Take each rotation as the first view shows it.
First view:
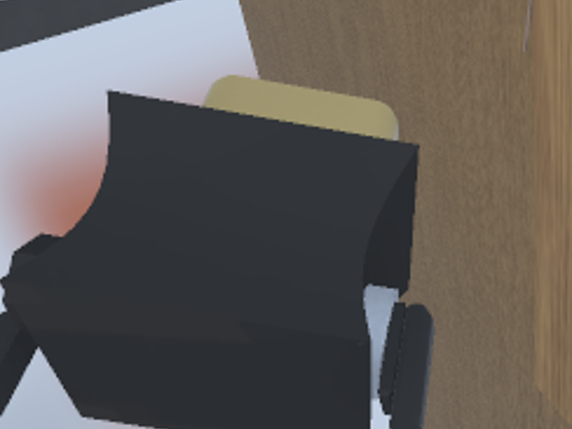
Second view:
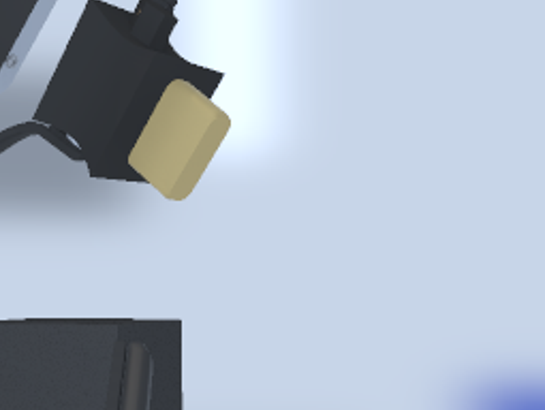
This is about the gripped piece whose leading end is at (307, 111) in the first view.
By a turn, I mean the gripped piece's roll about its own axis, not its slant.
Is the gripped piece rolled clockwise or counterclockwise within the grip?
clockwise
